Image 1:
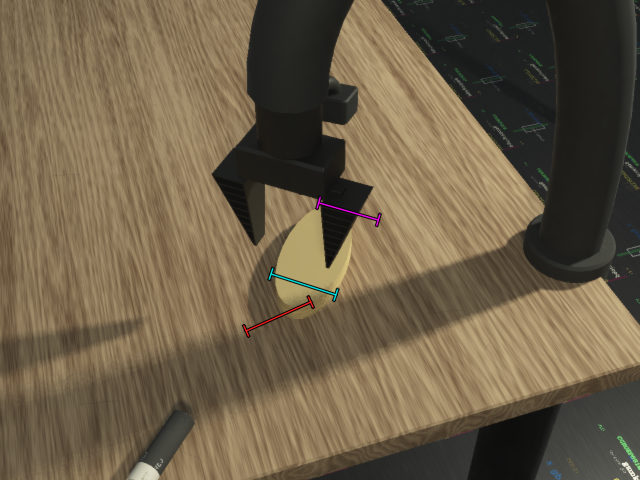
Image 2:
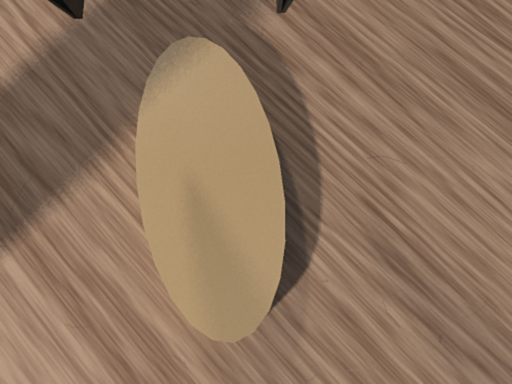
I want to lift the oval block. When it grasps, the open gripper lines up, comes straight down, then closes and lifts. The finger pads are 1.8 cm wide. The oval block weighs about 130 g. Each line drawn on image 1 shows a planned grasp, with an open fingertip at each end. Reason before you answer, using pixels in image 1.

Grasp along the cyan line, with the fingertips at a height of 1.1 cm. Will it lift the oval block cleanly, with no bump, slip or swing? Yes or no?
Open fingertips: [271, 273] and [335, 294]
Way in: clear.
The fingers overlap it by 0.7 cm from their tips.
Width at the pads: 6.1 cm
Once gripped, the pads press on it about 10° from head-on.
Weight: about 130 g
Center of mass: [314, 258], 3.8 cm horizontally from the middle of where it's gripped
The pads can hold that.
Answer: Yes
